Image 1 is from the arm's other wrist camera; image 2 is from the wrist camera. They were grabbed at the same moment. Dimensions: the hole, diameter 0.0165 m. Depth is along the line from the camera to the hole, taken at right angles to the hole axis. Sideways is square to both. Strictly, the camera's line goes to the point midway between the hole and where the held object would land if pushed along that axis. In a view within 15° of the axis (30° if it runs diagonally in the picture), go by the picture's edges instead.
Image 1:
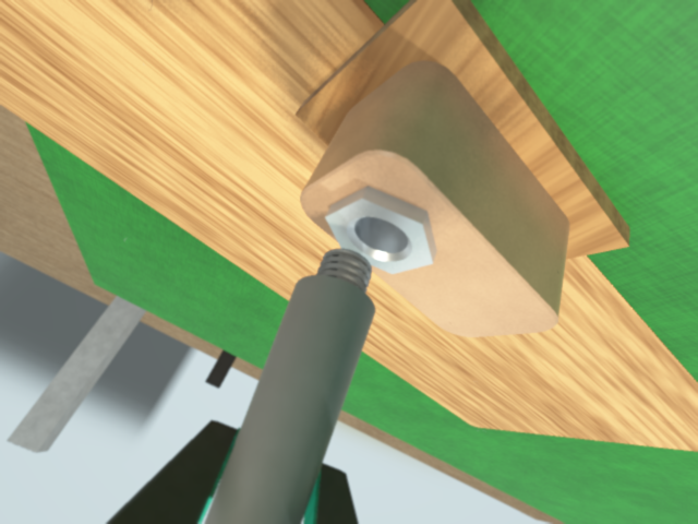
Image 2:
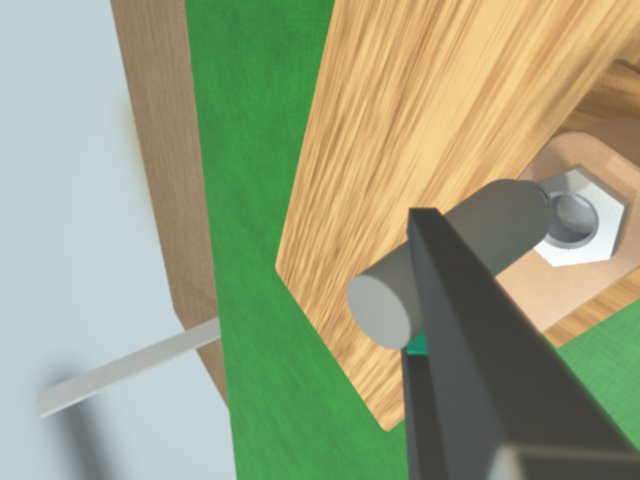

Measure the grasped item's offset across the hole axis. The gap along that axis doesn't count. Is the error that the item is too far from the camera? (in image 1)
Yes

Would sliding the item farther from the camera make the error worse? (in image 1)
Yes

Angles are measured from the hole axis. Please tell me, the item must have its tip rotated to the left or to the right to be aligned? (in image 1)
To the right.

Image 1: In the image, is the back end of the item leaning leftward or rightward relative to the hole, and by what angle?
Rightward, 4°

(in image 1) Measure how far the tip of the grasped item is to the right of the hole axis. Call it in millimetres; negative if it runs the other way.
-6

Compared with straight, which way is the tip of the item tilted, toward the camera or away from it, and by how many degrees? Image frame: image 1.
Away from the camera, 6°
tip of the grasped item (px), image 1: (348, 264)
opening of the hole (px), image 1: (378, 240)
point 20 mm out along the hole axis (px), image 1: (354, 297)
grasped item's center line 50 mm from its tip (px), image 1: (287, 428)
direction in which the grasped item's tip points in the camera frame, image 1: [0.28, -0.77, 0.58]
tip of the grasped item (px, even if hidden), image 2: (527, 202)
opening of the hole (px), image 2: (563, 220)
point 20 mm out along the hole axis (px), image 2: (532, 238)
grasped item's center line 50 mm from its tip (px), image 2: (443, 263)
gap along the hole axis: 6 mm
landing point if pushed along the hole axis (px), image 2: (536, 197)
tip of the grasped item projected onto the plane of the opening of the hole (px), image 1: (354, 249)

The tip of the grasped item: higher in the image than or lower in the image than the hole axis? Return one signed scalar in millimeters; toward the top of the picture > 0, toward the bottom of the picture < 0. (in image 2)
11

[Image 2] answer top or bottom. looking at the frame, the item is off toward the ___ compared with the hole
top
